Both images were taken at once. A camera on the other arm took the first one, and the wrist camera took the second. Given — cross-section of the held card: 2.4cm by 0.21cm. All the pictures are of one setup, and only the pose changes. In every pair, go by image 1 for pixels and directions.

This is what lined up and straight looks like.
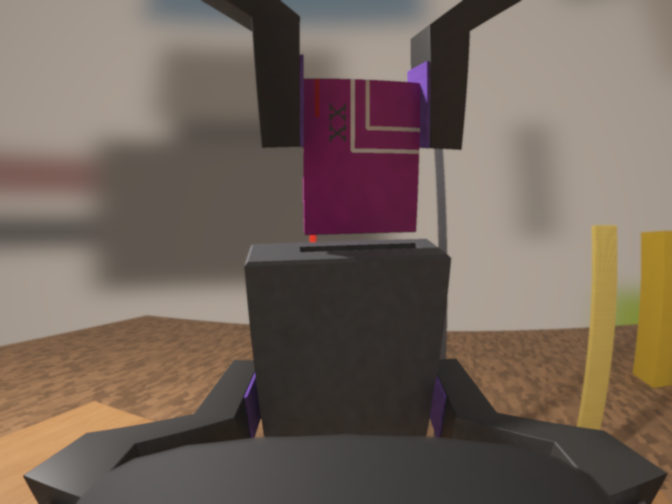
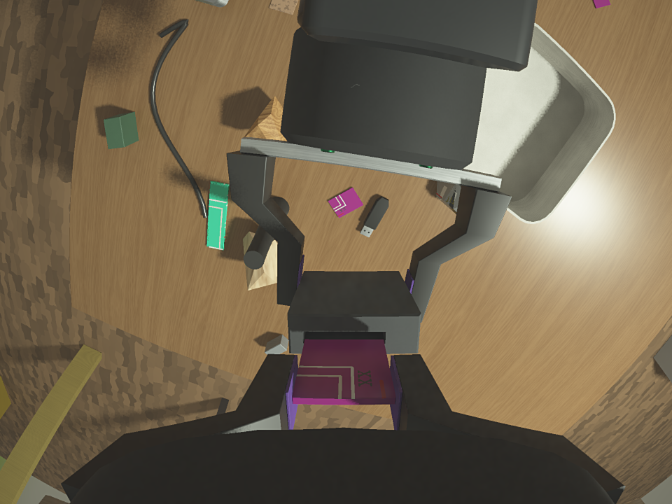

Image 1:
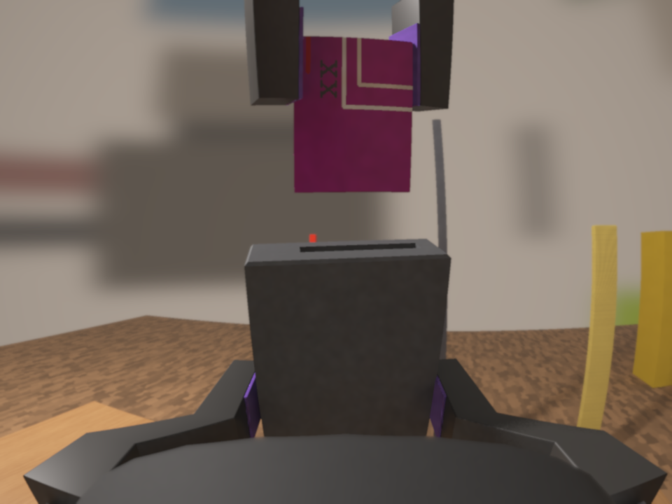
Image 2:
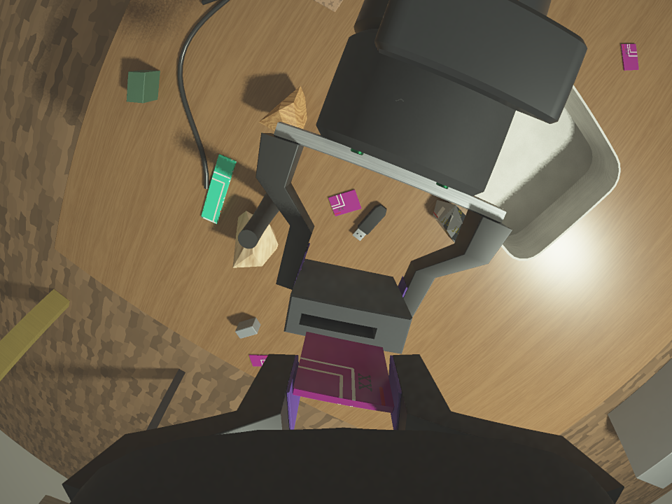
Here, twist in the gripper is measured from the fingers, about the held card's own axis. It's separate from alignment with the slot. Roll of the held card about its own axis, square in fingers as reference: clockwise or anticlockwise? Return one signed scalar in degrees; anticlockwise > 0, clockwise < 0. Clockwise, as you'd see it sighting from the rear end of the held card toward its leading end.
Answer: -13
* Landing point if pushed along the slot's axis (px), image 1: x=352, y=248

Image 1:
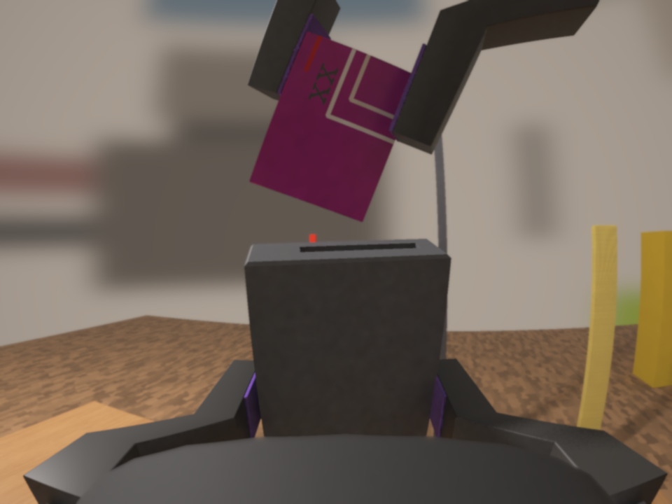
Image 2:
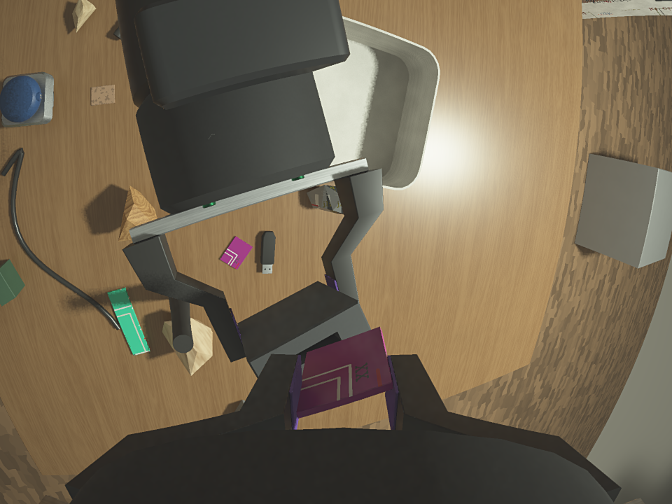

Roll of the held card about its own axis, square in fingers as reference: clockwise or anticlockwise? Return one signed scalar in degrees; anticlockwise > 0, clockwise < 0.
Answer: 22
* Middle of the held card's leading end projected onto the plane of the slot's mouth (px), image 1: x=307, y=252

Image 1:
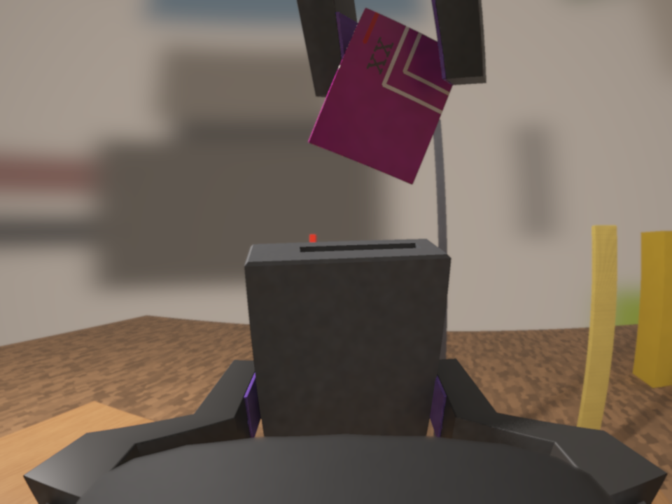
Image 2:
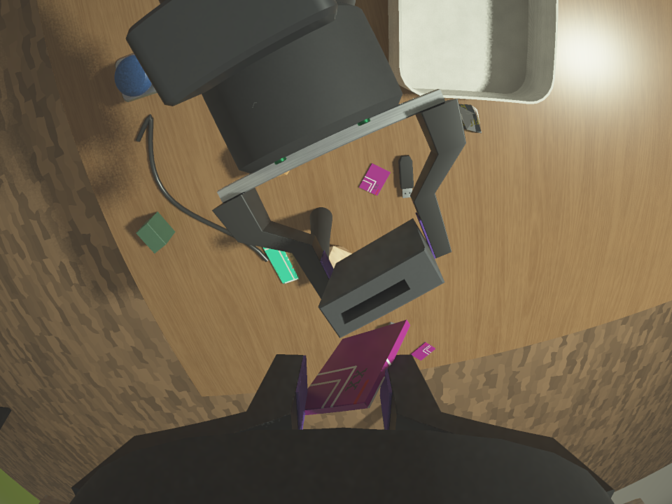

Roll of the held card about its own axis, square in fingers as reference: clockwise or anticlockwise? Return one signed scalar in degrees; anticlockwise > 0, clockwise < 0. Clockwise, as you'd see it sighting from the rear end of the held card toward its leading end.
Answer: 35
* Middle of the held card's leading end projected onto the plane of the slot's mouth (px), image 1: x=360, y=244
